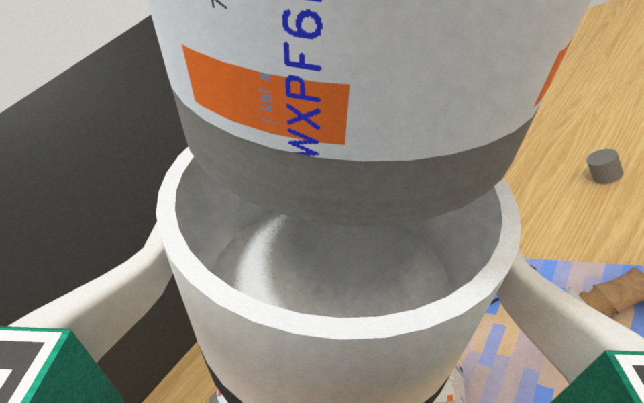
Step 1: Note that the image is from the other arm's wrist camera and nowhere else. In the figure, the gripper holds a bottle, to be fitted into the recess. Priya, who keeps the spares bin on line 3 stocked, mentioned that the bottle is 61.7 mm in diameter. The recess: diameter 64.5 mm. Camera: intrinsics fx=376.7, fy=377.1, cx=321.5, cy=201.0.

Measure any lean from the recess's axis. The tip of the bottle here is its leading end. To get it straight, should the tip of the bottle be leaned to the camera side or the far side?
Lean it 4° to the camera side.
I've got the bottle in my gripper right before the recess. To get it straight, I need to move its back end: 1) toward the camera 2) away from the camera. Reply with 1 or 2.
2
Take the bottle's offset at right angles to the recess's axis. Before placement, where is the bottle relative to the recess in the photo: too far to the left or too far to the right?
It's too far to the right.
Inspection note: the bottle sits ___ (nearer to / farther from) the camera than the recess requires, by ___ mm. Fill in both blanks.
Farther from, 6 mm
